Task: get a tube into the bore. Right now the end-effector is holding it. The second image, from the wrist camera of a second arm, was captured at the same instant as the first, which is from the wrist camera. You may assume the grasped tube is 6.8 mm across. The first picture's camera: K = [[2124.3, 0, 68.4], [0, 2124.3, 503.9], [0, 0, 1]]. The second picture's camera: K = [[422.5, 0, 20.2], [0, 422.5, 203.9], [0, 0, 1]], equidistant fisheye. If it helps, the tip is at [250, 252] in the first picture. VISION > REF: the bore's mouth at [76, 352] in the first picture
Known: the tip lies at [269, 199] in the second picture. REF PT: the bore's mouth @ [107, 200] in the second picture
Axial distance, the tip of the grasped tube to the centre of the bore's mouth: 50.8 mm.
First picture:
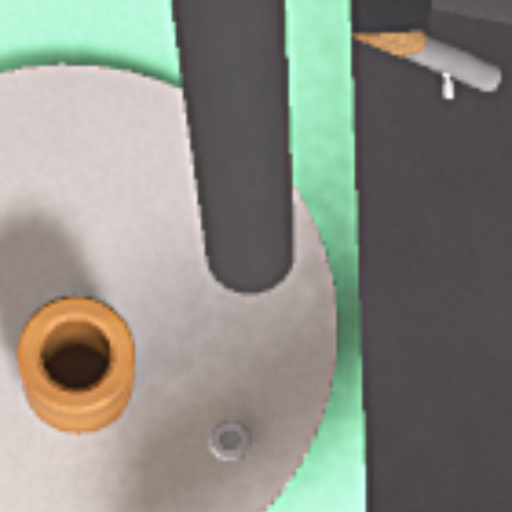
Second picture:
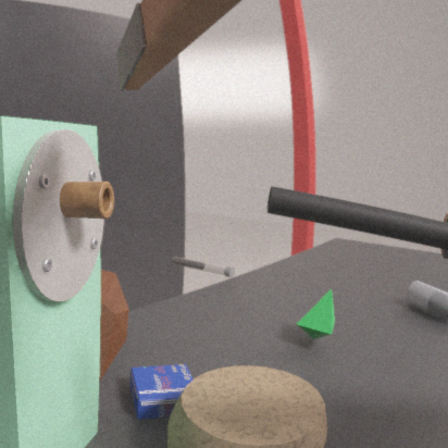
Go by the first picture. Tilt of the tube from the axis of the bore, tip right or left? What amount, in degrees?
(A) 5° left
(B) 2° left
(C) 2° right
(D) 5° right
D
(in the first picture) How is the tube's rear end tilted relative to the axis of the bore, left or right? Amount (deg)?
5° left
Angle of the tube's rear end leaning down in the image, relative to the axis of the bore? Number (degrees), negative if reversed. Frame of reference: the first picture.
-9
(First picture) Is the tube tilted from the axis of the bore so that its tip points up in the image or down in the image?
Down
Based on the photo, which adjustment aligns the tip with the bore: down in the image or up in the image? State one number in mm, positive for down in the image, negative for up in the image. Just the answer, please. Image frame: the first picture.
-2.5
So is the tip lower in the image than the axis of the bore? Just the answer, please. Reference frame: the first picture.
Yes
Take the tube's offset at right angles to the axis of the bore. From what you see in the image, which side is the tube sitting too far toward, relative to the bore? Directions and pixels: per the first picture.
The right
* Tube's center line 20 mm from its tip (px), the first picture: [239, 134]
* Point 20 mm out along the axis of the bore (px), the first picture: [71, 309]
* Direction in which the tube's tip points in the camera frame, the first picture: [0.12, 0.28, 0.95]
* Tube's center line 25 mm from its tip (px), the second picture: [359, 217]
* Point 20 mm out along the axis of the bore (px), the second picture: [168, 201]
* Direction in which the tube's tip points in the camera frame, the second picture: [-0.87, -0.17, 0.46]
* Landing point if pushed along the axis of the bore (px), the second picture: [88, 196]
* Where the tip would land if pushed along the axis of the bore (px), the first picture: [218, 376]
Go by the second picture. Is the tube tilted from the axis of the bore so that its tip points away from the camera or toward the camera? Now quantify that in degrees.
6° toward
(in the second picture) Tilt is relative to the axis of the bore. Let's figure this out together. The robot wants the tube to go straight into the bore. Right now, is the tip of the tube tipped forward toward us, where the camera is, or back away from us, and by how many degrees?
Forward toward us, 6 degrees.
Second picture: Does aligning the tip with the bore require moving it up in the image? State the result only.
No
